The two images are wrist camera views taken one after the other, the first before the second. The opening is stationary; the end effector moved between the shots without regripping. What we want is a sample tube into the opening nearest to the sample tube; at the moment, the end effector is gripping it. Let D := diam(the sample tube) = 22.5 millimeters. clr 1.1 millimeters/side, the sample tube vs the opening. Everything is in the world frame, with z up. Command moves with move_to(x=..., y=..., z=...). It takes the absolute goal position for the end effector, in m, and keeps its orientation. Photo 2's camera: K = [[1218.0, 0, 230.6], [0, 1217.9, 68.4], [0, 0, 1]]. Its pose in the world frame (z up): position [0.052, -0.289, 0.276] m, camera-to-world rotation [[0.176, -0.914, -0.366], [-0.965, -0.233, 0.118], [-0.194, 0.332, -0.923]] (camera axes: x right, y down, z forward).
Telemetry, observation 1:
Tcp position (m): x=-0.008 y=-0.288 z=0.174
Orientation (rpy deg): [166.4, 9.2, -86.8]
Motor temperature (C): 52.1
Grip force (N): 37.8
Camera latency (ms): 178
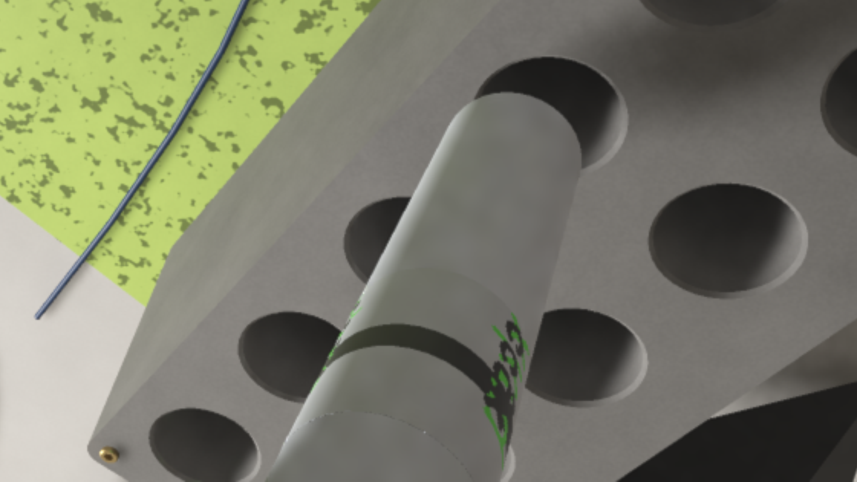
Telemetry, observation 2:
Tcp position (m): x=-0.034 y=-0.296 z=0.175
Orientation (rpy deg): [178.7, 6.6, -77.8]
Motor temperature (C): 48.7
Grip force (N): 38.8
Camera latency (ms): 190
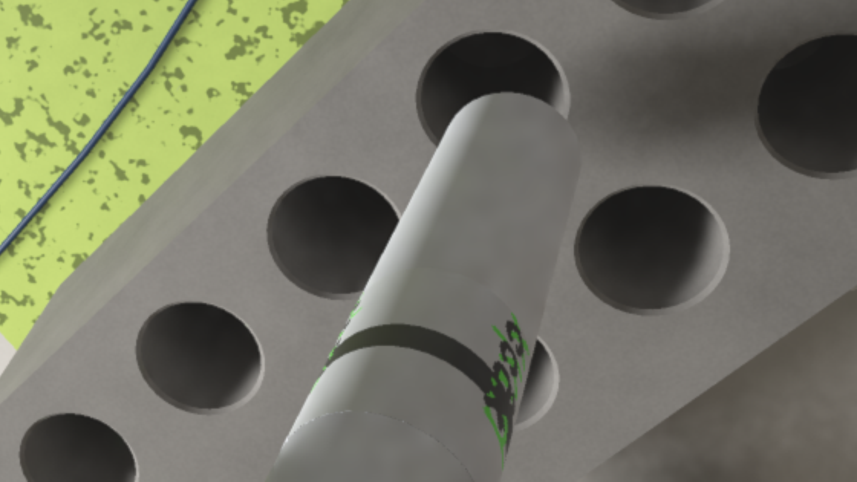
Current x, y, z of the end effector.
x=-0.034 y=-0.296 z=0.175

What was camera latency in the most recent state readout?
190 ms

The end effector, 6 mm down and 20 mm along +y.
move_to(x=-0.034, y=-0.276, z=0.169)

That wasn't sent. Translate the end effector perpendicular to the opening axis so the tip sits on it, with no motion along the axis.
move_to(x=-0.030, y=-0.292, z=0.175)

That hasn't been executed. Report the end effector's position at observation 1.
x=-0.008 y=-0.288 z=0.174
